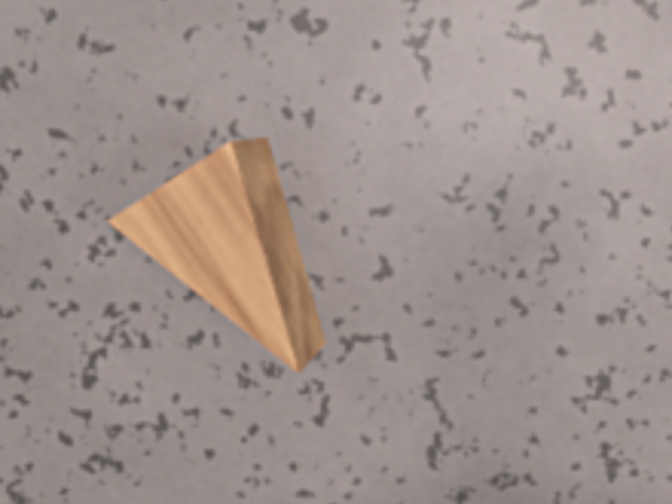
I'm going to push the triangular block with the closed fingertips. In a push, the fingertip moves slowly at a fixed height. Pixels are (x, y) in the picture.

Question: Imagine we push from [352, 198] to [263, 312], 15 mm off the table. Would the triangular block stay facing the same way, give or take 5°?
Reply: No.
